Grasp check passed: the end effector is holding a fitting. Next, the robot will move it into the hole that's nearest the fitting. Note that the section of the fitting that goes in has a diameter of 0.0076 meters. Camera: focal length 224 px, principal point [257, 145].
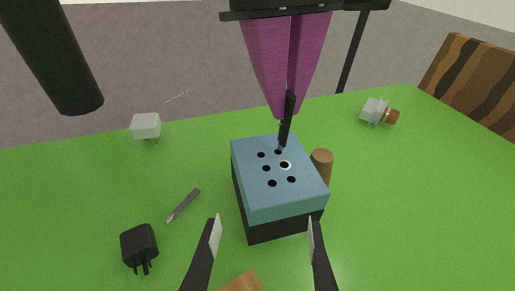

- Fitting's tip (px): [280, 148]
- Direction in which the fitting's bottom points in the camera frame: [-0.07, 0.75, 0.65]
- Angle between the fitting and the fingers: 12°
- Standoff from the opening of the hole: 4.2 mm
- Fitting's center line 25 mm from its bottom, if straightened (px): [283, 131]
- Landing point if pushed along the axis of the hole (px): [280, 151]
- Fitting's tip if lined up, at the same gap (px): [278, 149]
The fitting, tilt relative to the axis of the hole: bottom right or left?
Left
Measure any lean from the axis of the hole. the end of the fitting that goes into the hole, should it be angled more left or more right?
right
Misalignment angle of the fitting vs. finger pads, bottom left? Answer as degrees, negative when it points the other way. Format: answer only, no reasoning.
3
